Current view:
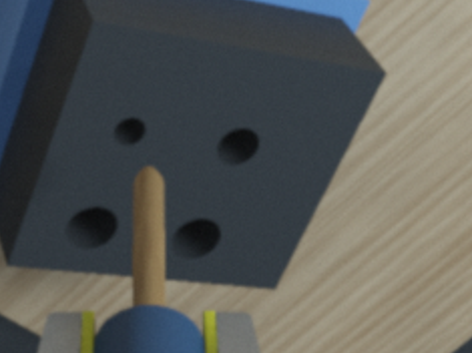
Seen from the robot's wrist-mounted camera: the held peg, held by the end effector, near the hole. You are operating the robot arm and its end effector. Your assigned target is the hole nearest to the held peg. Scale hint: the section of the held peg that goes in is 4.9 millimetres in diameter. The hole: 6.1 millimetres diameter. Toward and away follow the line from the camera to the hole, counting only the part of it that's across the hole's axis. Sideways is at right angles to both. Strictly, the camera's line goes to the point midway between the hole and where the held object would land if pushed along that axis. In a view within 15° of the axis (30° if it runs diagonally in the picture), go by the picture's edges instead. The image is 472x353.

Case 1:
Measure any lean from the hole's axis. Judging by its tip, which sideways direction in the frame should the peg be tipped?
Left
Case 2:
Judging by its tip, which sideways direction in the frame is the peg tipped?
Right
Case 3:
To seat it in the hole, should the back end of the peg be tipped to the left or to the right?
right
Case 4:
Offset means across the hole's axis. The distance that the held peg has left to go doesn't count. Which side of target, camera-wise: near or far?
Near.
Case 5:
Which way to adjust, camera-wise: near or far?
Far.
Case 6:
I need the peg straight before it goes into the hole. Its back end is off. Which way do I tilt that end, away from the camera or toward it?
Away from the camera.
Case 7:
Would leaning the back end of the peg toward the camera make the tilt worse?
Yes
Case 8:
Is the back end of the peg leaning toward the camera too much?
Yes
